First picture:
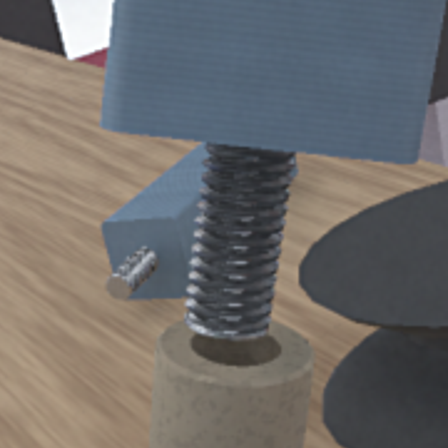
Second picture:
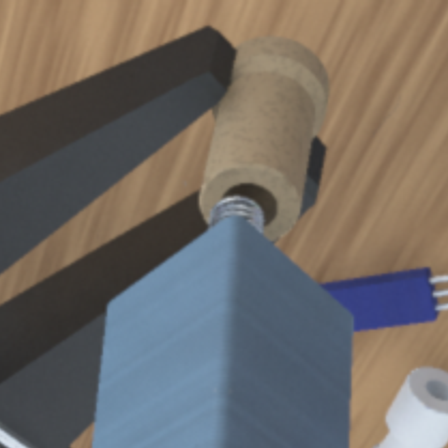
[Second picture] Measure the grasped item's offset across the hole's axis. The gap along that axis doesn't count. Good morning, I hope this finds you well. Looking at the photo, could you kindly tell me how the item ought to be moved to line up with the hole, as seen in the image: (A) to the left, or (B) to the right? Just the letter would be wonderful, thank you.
B
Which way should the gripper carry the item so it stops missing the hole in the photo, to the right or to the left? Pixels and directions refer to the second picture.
It should carry it to the right.
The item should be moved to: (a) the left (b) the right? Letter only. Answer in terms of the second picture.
b
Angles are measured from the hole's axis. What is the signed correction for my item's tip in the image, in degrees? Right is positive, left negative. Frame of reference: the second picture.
5°
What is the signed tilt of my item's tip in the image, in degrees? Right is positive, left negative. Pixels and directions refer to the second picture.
-5°
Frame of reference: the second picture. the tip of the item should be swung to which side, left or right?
right
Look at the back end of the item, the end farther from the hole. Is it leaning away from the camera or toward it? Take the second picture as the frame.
Toward it
